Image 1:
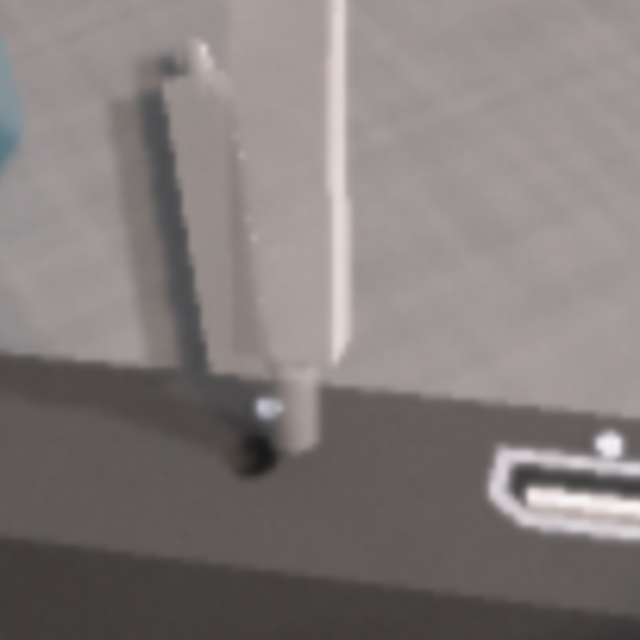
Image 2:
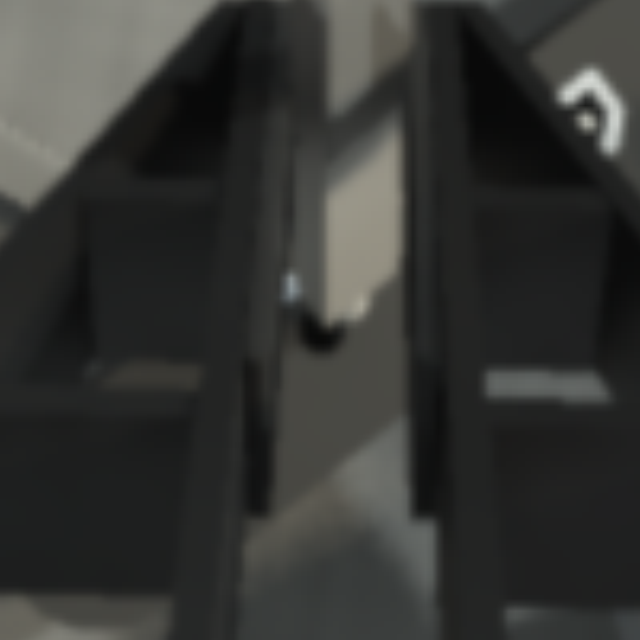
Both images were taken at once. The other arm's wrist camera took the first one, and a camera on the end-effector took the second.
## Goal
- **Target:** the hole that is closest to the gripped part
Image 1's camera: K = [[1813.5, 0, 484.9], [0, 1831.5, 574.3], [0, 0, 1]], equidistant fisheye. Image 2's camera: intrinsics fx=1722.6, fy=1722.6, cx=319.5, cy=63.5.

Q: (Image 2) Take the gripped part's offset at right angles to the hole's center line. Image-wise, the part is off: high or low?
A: High
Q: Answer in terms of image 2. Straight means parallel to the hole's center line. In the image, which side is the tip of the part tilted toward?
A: Right
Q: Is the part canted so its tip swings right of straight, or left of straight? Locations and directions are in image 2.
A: Right
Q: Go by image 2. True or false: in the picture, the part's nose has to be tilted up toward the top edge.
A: True
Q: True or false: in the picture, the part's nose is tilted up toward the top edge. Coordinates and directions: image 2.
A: False
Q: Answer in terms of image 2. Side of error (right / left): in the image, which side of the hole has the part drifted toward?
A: Right
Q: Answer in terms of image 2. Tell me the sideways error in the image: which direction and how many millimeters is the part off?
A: Right, 2.0 mm
